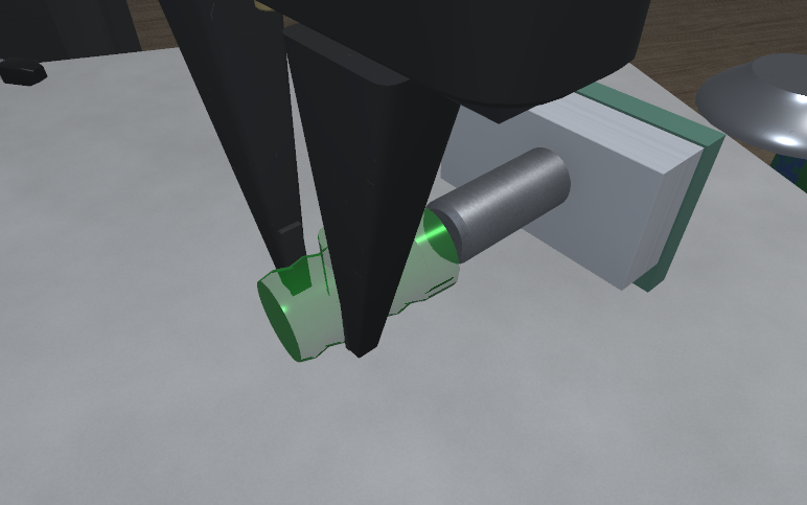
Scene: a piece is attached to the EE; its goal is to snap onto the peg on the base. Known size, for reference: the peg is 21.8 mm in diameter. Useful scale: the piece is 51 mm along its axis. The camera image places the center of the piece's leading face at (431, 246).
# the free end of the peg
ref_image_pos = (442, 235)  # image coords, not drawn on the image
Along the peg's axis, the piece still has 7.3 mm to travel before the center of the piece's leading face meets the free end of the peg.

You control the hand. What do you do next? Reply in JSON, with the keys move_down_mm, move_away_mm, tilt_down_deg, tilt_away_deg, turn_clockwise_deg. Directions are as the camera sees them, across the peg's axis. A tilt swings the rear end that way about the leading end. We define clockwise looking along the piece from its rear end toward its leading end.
{"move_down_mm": -1.4, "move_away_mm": 3.1, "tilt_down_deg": 3, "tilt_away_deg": -5, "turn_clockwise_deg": 0}

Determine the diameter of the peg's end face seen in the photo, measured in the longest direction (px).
57 px

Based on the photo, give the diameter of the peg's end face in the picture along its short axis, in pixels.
31 px

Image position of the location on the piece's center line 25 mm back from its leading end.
(361, 281)

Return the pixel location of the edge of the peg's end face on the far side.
(429, 242)

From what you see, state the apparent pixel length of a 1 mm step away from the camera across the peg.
1.8

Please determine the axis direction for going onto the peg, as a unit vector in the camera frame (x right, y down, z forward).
[0.76, -0.46, 0.46]

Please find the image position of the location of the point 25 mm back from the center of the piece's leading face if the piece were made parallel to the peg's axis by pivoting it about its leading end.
(366, 283)

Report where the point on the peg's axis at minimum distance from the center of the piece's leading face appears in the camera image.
(424, 245)

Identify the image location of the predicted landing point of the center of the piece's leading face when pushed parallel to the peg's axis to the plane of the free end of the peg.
(449, 236)
